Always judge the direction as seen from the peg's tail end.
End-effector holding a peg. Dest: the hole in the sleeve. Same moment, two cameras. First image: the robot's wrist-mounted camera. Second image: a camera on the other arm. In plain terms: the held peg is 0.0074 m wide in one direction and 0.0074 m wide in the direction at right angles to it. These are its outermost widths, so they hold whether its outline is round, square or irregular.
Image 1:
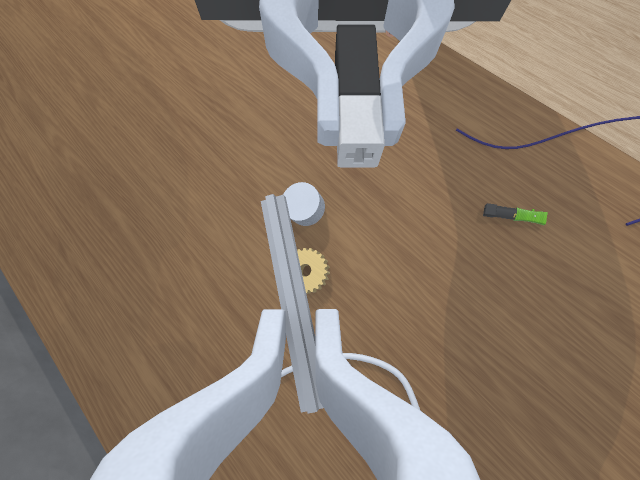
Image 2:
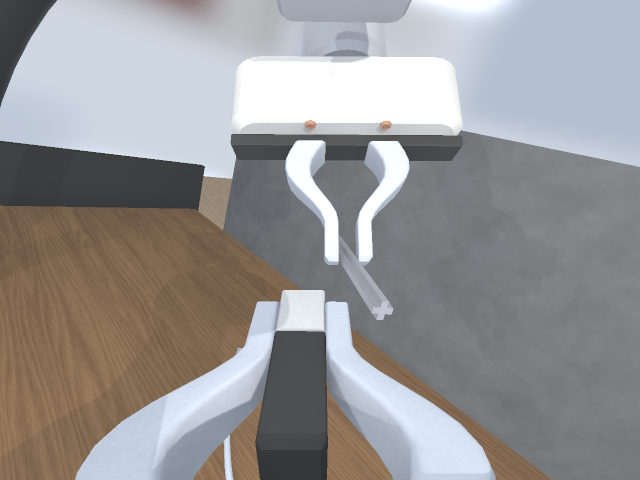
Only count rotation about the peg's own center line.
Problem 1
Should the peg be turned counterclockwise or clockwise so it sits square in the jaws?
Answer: clockwise
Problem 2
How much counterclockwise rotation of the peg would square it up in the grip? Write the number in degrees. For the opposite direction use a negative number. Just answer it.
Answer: -11.9
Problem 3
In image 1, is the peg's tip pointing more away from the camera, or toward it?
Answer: away
